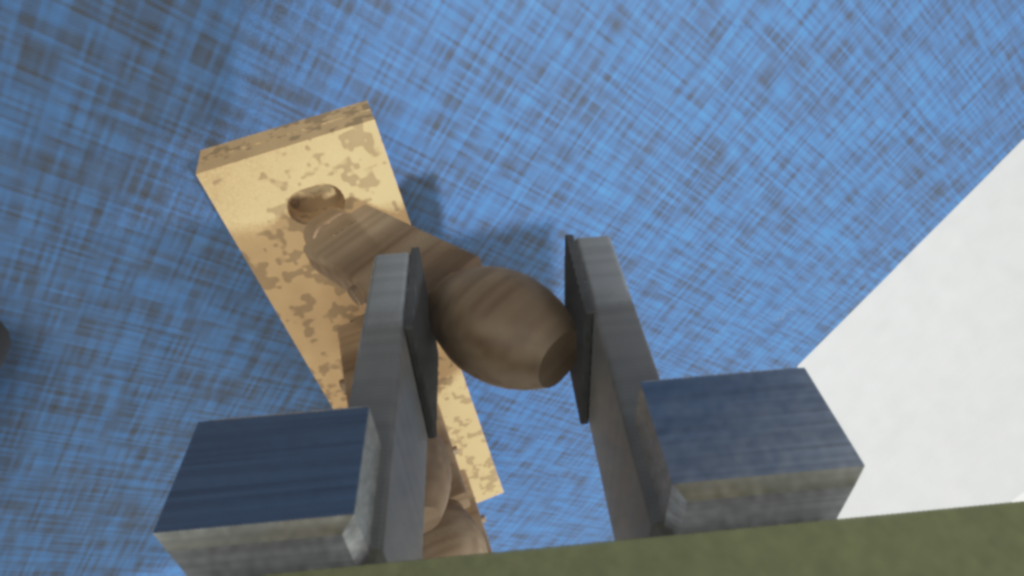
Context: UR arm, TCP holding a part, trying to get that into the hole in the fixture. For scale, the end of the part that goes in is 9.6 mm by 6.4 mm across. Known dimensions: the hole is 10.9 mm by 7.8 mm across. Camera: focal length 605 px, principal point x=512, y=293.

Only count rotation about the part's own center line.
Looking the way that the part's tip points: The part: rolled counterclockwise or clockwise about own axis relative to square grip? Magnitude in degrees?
11.8° counterclockwise
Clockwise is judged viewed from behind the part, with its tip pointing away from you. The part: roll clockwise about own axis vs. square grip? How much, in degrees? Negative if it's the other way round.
-11.8
